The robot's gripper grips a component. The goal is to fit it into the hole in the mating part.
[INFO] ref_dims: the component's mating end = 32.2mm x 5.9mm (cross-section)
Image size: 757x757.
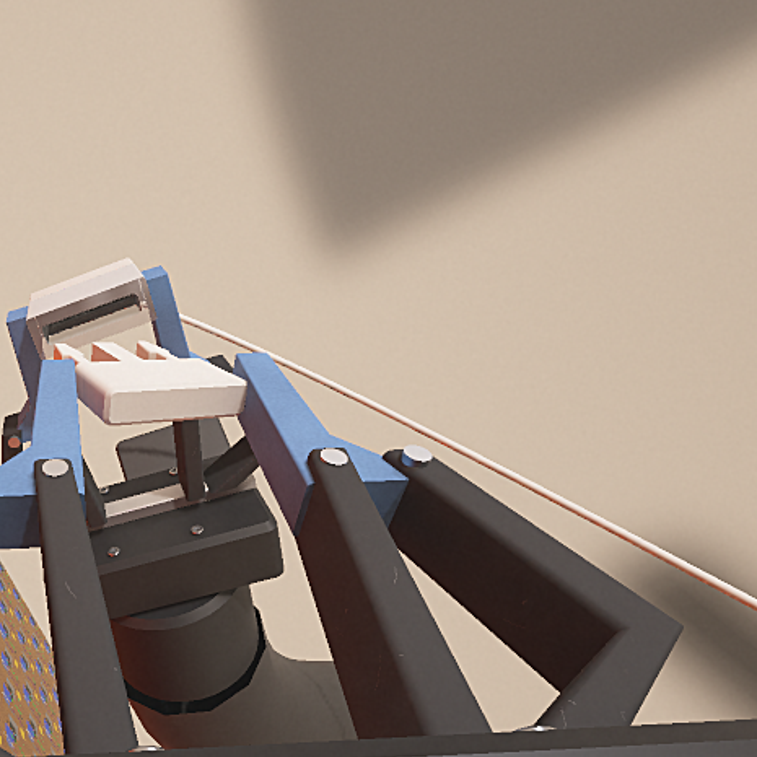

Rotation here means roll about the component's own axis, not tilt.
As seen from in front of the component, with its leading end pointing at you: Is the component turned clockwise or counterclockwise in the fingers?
counterclockwise
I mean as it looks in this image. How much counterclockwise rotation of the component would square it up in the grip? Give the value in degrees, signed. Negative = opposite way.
5
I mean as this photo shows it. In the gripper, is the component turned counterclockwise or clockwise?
clockwise
